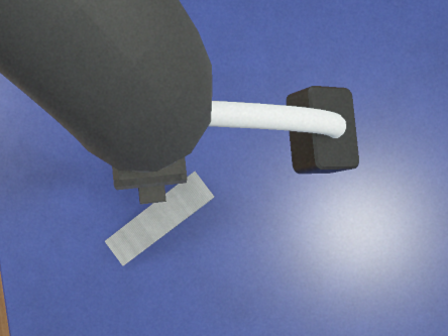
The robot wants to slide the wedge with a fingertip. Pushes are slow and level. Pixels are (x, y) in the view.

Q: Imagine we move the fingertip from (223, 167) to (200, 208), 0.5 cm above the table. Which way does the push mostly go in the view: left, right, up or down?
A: down

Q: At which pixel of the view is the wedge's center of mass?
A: (170, 210)

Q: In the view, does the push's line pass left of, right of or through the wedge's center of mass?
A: Right of it

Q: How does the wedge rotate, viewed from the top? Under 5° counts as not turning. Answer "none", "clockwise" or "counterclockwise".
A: clockwise
